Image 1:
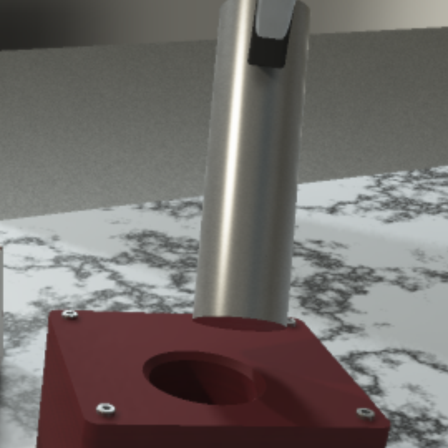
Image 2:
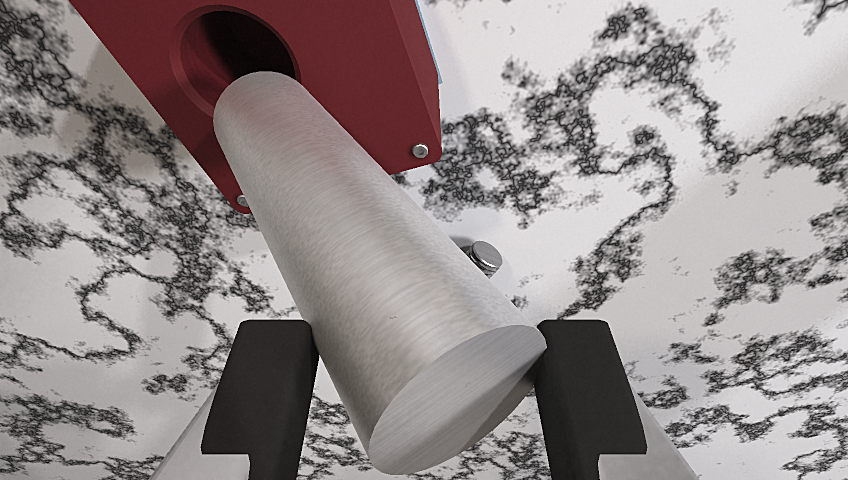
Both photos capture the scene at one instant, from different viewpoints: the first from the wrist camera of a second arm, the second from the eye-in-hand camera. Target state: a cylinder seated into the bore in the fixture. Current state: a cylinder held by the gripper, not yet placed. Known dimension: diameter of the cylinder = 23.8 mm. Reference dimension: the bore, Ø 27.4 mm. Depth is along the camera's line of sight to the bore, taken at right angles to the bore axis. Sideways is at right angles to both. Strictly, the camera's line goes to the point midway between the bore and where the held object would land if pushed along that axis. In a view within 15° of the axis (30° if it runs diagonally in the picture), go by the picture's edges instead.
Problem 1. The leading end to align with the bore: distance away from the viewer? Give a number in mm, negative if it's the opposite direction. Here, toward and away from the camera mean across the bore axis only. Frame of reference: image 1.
-9.0
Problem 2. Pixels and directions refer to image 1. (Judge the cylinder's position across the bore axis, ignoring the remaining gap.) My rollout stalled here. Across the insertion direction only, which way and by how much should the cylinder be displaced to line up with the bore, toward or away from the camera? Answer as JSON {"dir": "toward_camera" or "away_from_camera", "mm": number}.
{"dir": "toward_camera", "mm": 9.0}
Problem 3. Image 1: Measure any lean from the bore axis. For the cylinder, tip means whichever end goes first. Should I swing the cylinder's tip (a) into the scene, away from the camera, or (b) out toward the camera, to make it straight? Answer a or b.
a
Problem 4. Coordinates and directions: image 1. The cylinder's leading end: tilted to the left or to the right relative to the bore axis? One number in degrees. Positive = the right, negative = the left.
4
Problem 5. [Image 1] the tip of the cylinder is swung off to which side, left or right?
right
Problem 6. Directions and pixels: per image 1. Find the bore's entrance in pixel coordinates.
[204, 376]
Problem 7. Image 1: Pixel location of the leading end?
[239, 324]
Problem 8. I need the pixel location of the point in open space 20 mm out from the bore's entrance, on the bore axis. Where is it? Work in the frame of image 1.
[215, 302]
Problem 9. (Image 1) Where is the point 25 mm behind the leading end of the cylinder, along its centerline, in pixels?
[247, 227]
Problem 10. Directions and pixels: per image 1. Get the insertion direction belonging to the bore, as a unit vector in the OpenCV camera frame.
[-0.10, 0.93, 0.35]
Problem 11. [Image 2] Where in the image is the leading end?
[267, 122]
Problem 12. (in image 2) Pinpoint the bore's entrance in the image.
[237, 73]
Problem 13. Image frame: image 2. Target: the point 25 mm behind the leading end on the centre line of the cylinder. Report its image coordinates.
[301, 170]
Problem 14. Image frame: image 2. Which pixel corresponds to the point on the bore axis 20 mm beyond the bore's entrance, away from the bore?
[209, 112]
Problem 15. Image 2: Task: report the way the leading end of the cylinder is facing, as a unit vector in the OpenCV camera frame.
[-0.49, -0.55, 0.67]
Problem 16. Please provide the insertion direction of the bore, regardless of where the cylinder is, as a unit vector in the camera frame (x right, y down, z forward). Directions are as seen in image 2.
[0.00, -0.69, 0.72]
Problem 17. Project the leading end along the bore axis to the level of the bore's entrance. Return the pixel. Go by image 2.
[279, 99]
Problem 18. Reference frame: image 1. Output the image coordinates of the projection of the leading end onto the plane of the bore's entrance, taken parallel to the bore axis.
[232, 366]
